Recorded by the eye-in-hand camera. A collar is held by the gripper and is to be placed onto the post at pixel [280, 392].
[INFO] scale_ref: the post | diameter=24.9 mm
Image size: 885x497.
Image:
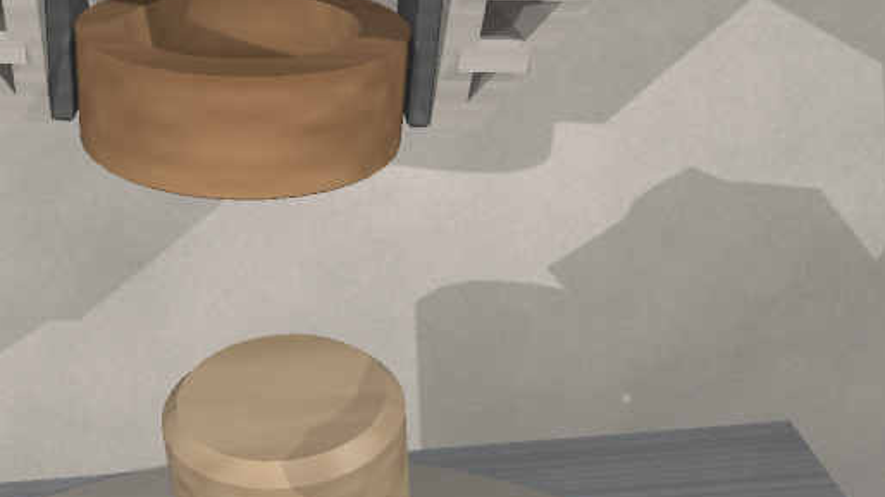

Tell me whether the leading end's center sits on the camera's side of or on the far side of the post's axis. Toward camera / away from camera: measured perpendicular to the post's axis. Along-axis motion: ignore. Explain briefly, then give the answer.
Leading end at (240, 133), post at (280, 392)
Gap along the axis ≈ 19.2 mm
Pushed straight on, it lands at (257, 280)
Its miss has a component of 112.4 px away from the camera
Scale that way ≈ 4.91 px/mm
Offset = 112.4 / 4.91 = 22.9 mm
Final answer: Far side
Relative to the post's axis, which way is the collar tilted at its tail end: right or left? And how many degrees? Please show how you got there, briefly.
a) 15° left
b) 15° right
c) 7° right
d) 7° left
Leading end at (240, 133)
10 mm back along its center line: (241, 47)
If it were straight, that would be at (229, 48)
The difference has a component of 12.0 px right
At about 9.26 px/mm, that's 12.0 / 9.26 = 1.3 mm
Its tail end leans asin(1.3 / 10) = 7° that way, so its leading end points left
Final answer: c
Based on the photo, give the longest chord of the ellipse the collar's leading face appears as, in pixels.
319 px
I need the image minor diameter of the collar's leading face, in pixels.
119 px
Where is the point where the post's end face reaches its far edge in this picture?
(273, 335)
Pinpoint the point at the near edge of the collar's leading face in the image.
(247, 201)
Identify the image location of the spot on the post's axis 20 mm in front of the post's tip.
(260, 217)
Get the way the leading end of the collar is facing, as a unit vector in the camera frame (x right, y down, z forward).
[-0.01, 0.89, 0.46]
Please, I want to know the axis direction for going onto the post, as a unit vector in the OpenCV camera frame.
[0.12, 0.88, 0.46]
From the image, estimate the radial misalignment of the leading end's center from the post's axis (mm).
22.9 mm
